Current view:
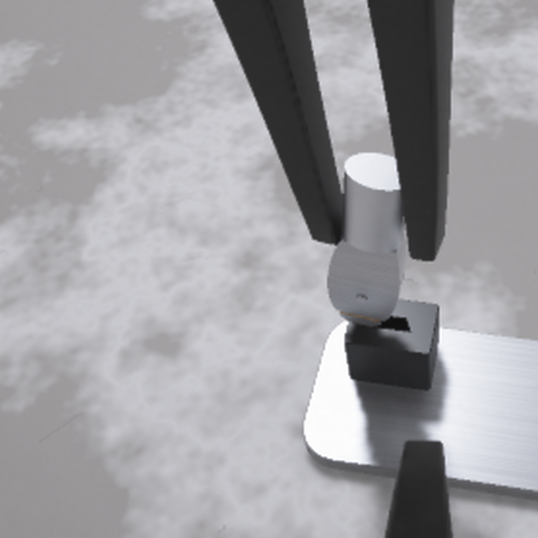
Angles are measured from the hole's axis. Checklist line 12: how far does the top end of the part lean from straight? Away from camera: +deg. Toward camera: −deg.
-7°

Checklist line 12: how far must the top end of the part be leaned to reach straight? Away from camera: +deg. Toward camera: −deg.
7°

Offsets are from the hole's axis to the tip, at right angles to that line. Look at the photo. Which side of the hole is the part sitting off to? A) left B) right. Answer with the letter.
A

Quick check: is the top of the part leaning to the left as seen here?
No.

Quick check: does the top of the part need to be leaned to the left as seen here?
Yes.

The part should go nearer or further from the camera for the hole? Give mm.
Nearer, 1 mm.

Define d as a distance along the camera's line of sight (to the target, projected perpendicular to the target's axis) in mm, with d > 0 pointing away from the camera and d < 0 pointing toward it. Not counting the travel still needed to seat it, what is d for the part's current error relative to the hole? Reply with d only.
1
